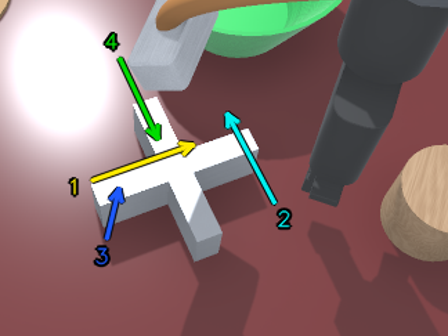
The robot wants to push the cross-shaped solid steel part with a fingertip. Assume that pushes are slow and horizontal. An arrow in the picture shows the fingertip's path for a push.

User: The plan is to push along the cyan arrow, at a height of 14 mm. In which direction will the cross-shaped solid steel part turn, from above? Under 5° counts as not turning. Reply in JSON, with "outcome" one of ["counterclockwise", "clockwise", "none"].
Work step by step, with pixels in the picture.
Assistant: The push goes from (274, 202) to (227, 114).
In the picture, it goes mostly up.
The center of mass is at (175, 178).
The push's line passes right of the center of mass.
Pushing up, right of the center of mass, turns it counterclockwise.
Answer: {"outcome": "counterclockwise"}
